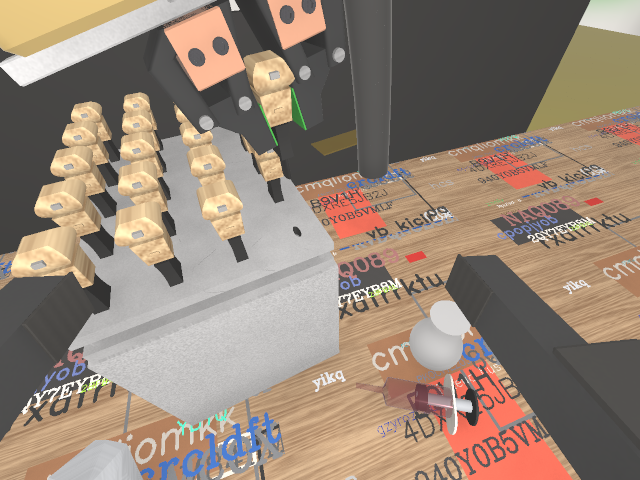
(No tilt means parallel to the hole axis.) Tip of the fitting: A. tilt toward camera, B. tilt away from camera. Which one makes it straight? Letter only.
A
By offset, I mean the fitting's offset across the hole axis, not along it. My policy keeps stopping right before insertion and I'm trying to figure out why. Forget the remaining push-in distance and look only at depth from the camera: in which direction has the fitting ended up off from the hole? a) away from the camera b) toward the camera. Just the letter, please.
a
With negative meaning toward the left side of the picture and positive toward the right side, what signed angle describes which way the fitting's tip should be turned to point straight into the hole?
-2°
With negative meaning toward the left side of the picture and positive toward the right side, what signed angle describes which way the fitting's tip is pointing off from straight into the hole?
+2°
